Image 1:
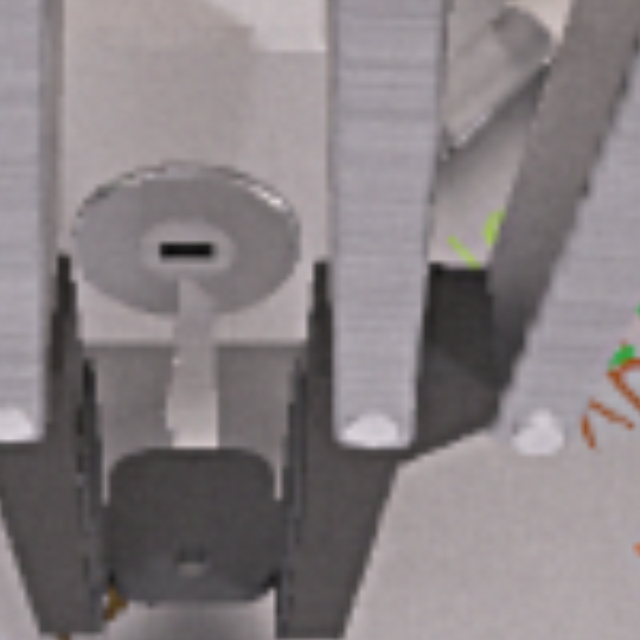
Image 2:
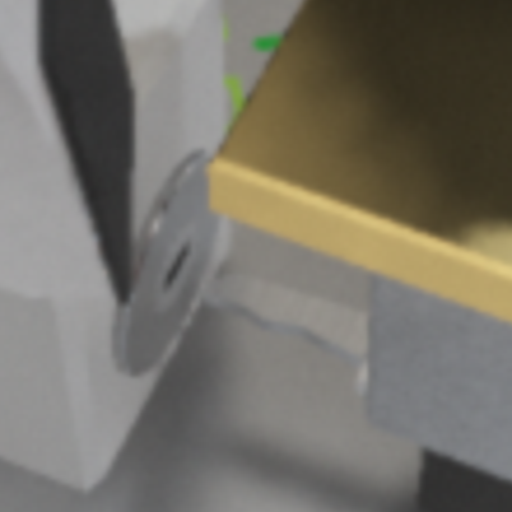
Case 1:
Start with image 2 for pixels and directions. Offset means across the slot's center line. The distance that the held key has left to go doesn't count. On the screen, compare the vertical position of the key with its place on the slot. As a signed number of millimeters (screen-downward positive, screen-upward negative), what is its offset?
+1.5 mm
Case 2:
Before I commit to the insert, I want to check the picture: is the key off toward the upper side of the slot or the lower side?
It's off toward the lower side in the picture.
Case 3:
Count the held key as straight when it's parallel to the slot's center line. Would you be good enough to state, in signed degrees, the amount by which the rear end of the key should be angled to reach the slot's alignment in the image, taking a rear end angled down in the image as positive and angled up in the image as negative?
+3°
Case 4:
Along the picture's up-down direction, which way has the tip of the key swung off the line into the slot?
Downward
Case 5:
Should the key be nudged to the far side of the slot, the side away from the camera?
No
